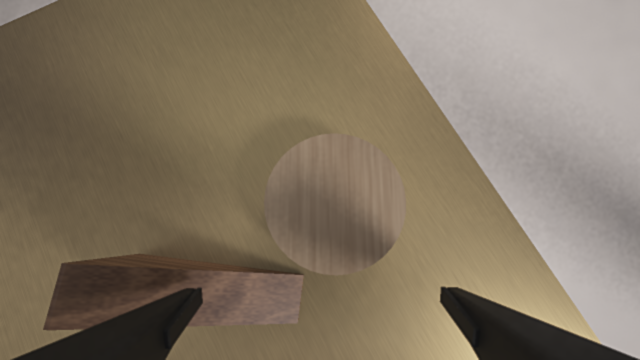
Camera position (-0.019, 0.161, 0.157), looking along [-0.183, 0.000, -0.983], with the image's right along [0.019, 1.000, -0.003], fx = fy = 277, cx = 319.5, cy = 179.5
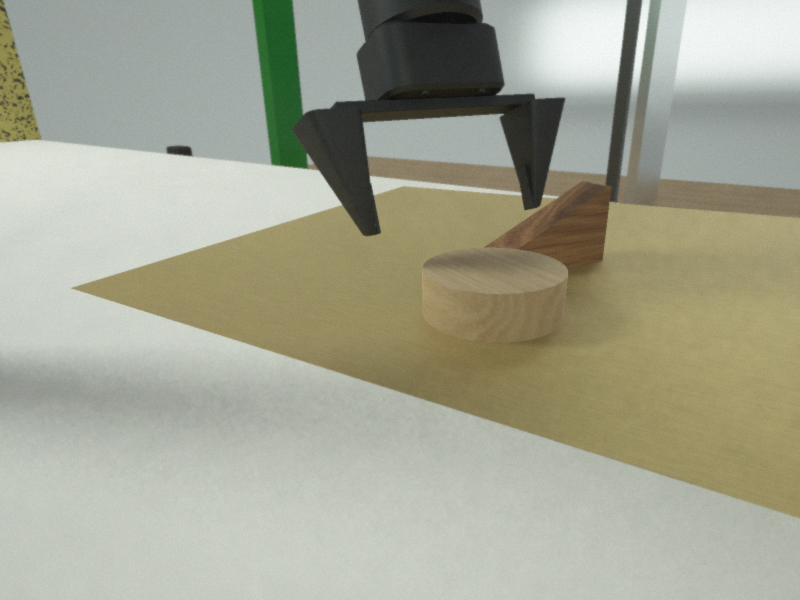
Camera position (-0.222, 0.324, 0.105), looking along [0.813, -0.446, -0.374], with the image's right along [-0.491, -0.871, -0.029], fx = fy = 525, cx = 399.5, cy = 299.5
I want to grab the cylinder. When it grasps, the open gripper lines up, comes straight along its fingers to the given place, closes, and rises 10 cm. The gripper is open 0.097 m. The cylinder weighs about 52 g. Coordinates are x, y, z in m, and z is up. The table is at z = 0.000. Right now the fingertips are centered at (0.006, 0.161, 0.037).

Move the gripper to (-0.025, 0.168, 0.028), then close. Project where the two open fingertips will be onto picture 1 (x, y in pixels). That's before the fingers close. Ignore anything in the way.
(230, 218) and (439, 217)

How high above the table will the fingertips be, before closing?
0.028 m

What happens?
The fingers miss it, and close on air.

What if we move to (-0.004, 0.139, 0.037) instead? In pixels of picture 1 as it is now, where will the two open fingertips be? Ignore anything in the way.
(151, 270) and (384, 269)

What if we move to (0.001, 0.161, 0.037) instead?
(203, 282) and (438, 280)

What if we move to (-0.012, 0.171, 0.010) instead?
(247, 245) and (435, 244)
